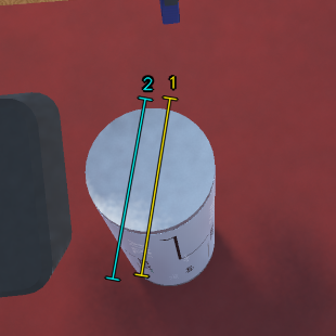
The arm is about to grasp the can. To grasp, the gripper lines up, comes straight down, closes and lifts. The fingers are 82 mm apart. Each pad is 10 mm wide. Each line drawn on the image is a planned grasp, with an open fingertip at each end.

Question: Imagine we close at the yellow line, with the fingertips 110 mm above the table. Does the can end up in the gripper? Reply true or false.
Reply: true
